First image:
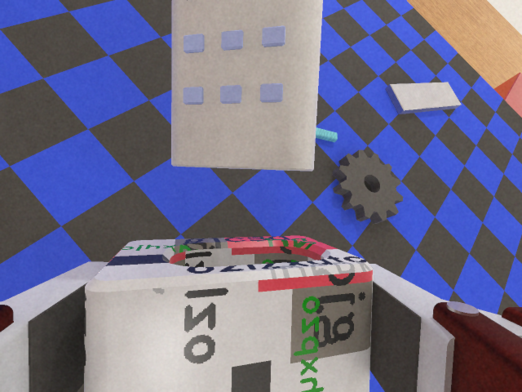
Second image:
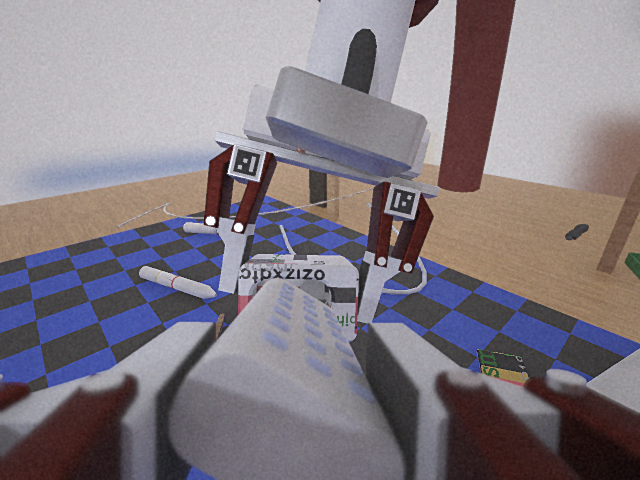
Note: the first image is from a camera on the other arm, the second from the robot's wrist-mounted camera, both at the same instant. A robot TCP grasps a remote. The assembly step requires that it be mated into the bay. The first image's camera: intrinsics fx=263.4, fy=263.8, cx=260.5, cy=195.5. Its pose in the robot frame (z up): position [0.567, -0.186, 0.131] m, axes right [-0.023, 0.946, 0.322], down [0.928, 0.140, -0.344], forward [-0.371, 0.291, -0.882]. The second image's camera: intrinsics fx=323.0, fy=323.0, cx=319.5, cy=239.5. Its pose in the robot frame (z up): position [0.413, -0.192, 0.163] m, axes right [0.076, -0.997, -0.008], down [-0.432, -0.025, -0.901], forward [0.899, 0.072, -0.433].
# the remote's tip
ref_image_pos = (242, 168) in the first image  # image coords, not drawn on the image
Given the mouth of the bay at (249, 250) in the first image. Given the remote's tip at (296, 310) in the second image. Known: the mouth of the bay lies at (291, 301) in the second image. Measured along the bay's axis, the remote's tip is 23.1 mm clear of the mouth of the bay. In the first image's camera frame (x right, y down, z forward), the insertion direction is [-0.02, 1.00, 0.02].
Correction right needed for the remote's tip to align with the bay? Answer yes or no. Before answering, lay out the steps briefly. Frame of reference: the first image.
Tip at (242, 168), bay at (249, 250)
Gap along the axis ≈ 23.1 mm
Pushed straight in, it lands at (240, 252)
Its miss has a component of 8.8 px left
Scale that way ≈ 3.56 px/mm
Offset = 8.8 / 3.56 = 2.5 mm
Answer: yes
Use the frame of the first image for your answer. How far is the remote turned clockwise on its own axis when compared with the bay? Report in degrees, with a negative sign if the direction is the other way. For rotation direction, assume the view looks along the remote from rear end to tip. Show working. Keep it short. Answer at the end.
Across its tip, its midline runs from (180, 166) to (311, 171)
Matched to the bay, that would run from (169, 165) to (304, 171)
So it's rolled about 30° clockwise
Answer: +30
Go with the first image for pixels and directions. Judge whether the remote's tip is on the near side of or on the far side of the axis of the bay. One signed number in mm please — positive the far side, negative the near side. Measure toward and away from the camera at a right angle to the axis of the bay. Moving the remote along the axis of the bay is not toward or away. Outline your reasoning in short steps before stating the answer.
The first image: tip at (242, 168), bay at (249, 250)
The second image: tip at (296, 310), bay at (291, 301)
Let g be the gap along the axis, d the offset away from the first image's camera, and s the offset to the right in the first image
s ≈ -2.5 mm
In the first image it looks 22.0 mm out along the axis: 0.97 g + 0.23 d = 22.0
In the second image it looks 4.0 mm out along the axis: 0.25 g + 0.96 d - 0.12 s = 4.0
Solving: g = 23.2 mm, d = -2.2 mm
Answer: -2.2
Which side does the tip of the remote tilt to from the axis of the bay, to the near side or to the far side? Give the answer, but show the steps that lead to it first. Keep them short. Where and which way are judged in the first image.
Tip at (242, 168)
30 mm back along its center line: (245, 54)
If it were straight, that would be at (244, 58)
The difference has a component of 4.0 px to the near side
At about 1.88 px/mm, that's 4.0 / 1.88 = 2.1 mm
Its rear end leans asin(2.1 / 30) = 4° that way, so its tip points to the far side
Answer: far side
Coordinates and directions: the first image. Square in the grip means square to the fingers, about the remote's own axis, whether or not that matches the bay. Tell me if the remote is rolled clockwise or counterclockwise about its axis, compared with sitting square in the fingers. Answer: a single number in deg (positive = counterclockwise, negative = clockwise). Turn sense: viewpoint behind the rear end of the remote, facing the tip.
-30
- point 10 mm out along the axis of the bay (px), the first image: (249, 215)
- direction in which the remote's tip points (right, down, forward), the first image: [-0.04, 0.99, 0.09]
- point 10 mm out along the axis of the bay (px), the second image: (291, 306)
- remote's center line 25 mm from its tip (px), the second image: (295, 324)
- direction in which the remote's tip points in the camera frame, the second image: [-0.06, 0.01, 1.00]
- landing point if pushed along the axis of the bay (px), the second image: (297, 298)
